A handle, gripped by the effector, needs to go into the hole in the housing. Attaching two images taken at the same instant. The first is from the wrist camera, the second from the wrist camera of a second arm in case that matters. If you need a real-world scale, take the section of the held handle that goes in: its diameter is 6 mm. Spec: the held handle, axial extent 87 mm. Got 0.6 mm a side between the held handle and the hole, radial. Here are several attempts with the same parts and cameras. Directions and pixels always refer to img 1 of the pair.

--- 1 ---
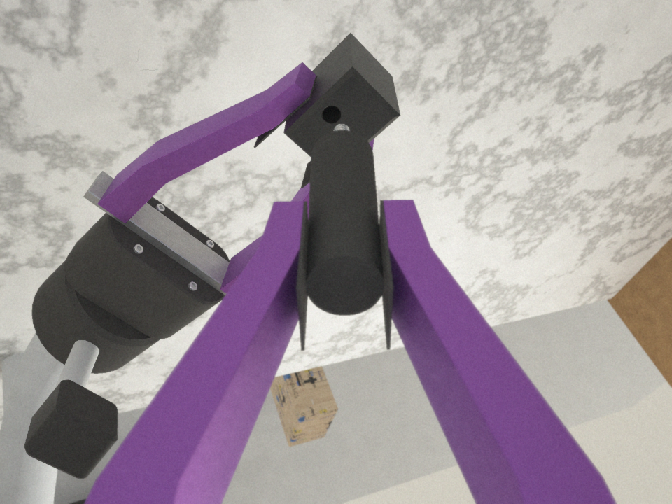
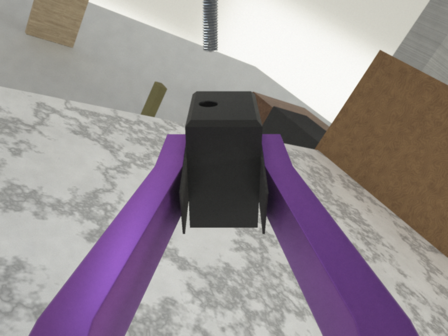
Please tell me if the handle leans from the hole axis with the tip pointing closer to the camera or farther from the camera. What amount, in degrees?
closer, 1°

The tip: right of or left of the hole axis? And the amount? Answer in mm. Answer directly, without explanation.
right, 3.8 mm
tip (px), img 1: (341, 130)
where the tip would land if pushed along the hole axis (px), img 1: (341, 109)

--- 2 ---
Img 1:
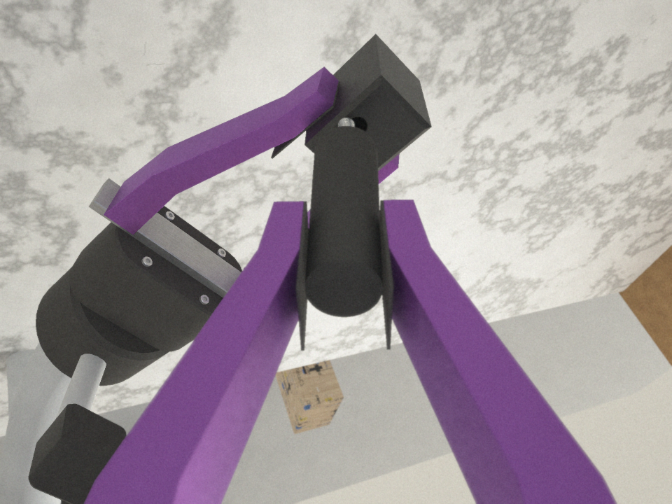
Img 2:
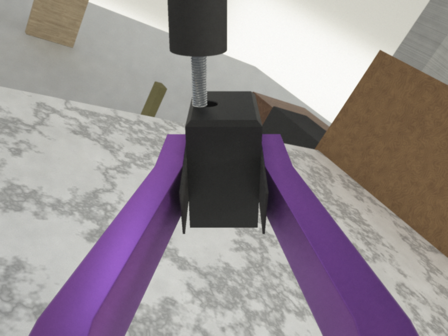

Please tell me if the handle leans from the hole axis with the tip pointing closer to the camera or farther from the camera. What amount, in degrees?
closer, 1°

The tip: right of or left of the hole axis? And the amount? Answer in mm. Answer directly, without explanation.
left, 3.8 mm
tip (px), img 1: (346, 124)
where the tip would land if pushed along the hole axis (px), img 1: (346, 124)
